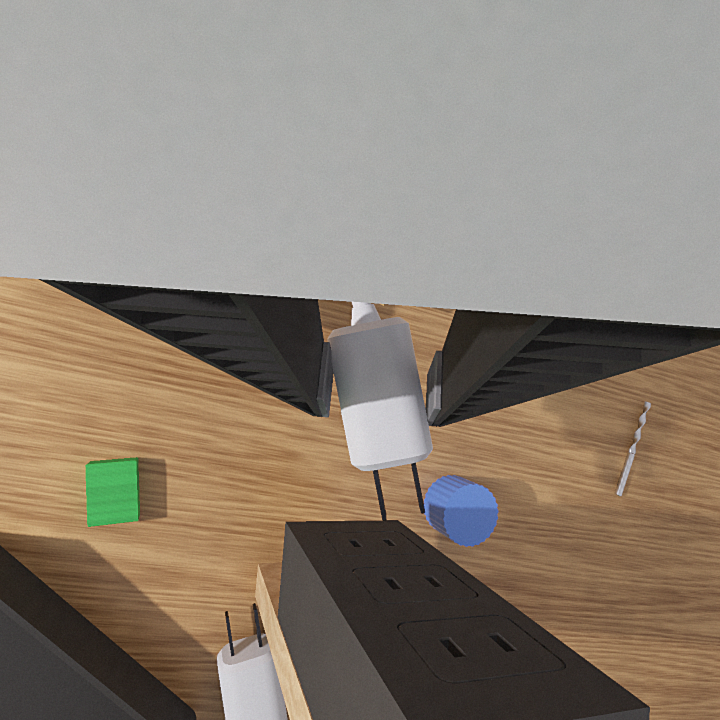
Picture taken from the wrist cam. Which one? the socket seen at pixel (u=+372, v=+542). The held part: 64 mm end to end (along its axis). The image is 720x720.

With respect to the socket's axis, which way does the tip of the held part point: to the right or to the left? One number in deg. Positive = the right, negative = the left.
15
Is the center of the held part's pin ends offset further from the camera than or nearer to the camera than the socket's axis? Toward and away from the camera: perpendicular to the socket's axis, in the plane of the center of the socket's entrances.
Nearer
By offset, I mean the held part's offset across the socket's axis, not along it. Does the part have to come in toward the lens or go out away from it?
out
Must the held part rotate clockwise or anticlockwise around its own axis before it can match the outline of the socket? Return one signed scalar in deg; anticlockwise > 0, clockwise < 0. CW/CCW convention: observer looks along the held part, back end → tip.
21
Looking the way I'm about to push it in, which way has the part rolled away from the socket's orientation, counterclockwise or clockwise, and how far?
Clockwise, 21°.
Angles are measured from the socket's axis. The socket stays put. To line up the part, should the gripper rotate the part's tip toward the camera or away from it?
Rotate the tip 4° toward the camera.
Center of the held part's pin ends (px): (403, 514)
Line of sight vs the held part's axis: 72°
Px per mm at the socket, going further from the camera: 0.9
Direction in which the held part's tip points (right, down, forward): [0.19, 0.98, 0.01]
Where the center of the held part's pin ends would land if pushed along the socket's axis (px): (400, 555)
